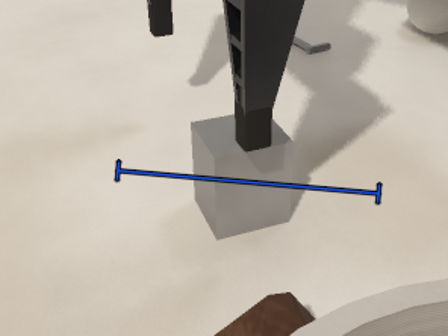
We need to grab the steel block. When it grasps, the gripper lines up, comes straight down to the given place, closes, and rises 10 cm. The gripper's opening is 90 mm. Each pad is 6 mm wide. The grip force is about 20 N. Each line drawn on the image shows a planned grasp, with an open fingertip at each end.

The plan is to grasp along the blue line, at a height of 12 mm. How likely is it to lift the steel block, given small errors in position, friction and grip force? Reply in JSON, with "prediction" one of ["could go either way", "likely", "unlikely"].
{"prediction": "likely"}
